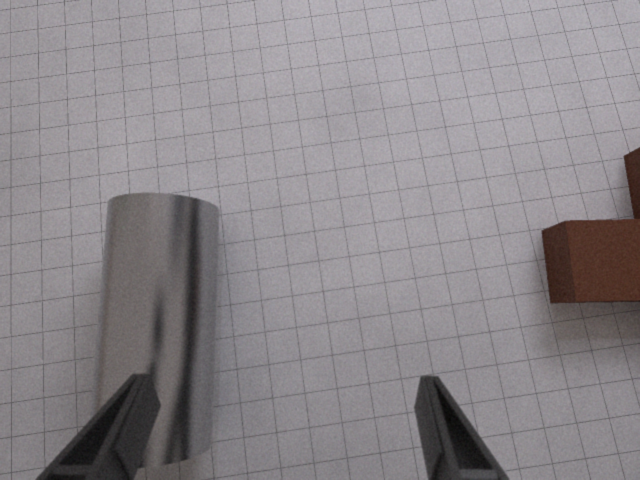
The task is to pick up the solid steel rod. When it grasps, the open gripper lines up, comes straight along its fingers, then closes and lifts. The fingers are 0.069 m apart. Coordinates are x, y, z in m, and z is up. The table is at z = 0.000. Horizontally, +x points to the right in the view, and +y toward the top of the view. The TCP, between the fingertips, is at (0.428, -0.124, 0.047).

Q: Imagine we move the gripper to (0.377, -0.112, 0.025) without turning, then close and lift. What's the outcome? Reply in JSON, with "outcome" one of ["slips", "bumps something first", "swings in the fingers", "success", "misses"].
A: {"outcome": "success"}
